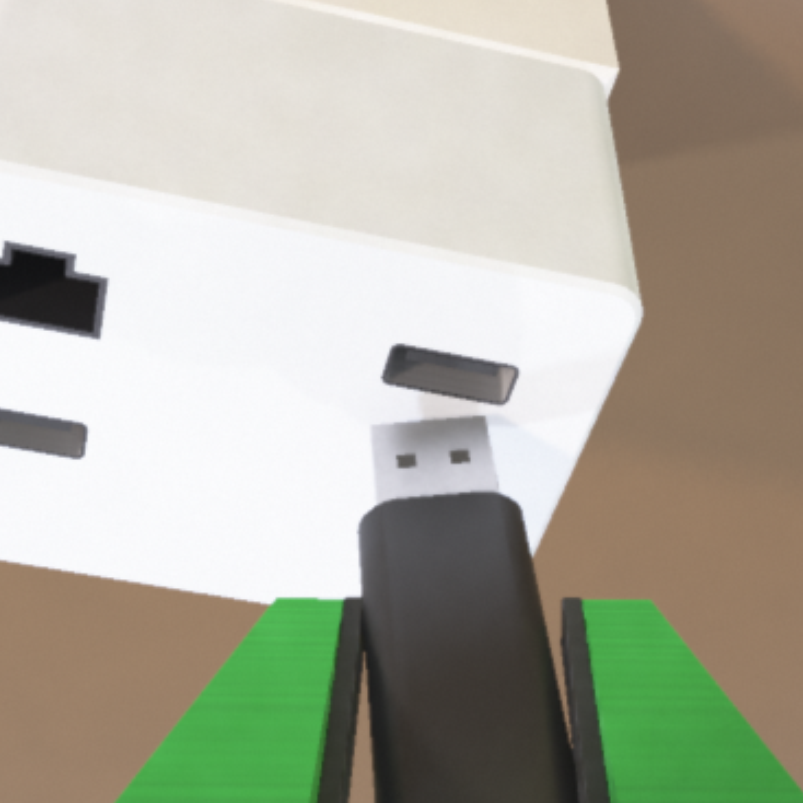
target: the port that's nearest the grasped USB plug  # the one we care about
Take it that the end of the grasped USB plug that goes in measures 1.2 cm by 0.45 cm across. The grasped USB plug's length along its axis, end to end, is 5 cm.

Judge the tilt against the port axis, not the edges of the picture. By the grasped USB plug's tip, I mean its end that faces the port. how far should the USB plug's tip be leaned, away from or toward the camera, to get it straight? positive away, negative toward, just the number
-3.2°

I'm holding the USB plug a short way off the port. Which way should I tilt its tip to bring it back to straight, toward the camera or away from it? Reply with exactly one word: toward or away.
toward

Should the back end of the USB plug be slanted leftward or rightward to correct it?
It should be slanted leftward.

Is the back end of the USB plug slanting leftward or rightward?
It slants rightward.

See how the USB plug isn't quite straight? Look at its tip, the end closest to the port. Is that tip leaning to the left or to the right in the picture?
Left

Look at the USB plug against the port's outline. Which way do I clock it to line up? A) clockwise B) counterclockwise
A

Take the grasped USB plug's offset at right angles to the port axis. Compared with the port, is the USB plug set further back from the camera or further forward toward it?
Further back

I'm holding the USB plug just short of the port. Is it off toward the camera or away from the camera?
It's off away from the camera.

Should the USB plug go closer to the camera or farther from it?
Closer

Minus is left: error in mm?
-2 mm

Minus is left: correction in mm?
2 mm
